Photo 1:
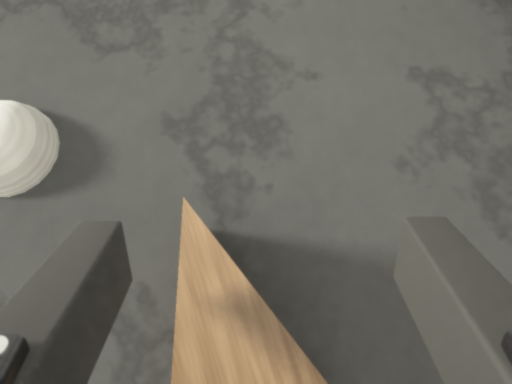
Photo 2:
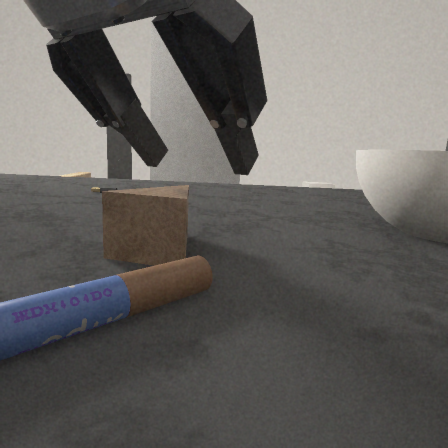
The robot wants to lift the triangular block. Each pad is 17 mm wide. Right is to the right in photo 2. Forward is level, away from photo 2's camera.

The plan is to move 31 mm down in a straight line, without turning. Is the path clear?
Yes.
